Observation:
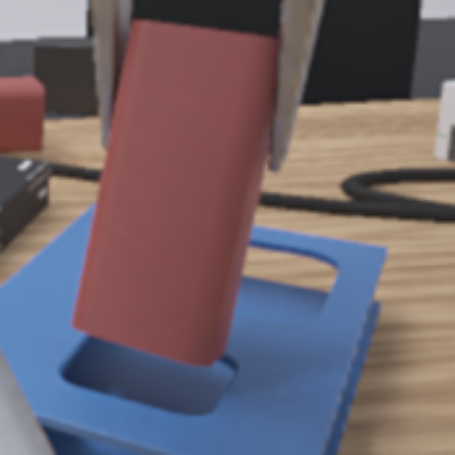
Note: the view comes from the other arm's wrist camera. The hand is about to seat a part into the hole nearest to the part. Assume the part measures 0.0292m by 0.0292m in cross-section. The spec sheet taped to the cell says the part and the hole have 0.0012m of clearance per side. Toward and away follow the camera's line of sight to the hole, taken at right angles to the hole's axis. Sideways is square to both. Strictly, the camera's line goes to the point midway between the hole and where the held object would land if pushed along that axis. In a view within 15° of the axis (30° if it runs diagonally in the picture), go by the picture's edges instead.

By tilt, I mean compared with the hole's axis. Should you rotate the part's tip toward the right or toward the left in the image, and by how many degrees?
Toward the right, 7°
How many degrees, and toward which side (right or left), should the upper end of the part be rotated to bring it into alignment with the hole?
7° to the left
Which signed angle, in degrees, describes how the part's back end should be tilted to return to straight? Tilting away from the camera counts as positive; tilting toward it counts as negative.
-13°
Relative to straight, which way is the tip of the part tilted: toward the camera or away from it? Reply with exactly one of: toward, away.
toward
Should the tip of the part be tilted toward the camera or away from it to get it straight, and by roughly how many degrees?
Away from the camera, 13°
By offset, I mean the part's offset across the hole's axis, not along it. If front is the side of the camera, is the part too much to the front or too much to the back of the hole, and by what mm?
Too much to the back, 3.7 mm.
